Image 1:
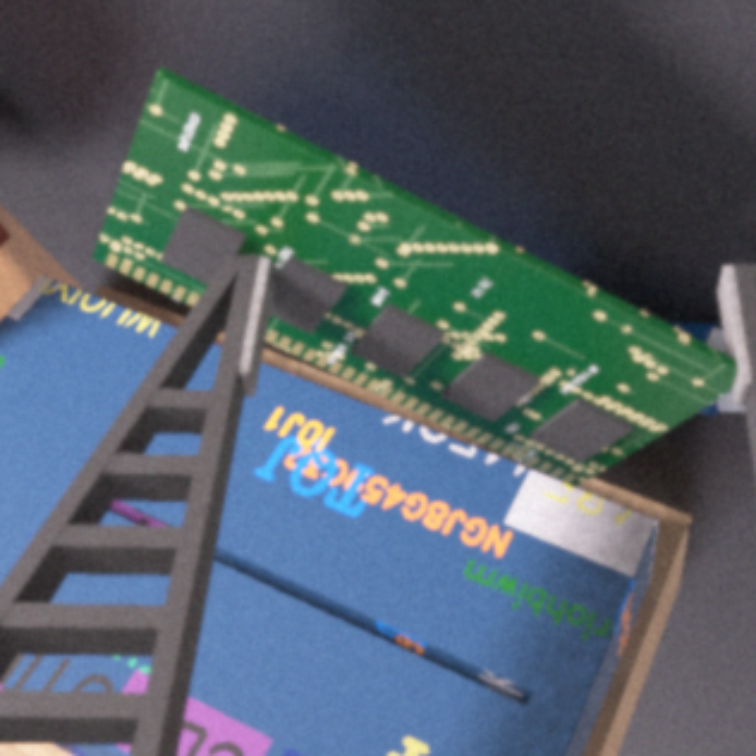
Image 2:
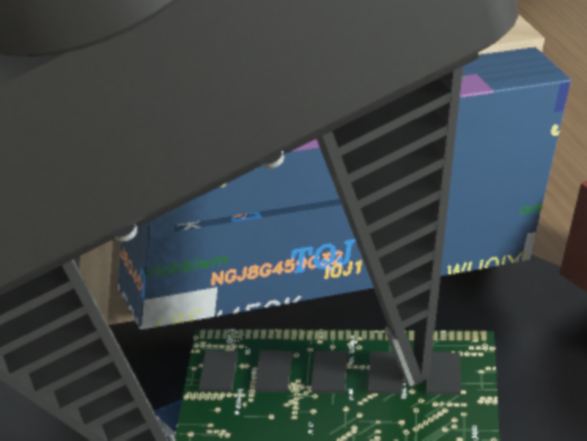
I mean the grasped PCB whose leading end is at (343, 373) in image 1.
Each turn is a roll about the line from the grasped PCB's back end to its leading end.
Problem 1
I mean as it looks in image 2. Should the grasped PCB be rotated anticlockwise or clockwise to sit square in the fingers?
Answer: Anticlockwise

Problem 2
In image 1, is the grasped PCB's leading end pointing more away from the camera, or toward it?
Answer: Away

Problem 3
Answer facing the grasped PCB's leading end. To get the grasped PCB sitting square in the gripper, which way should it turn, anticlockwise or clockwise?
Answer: Clockwise
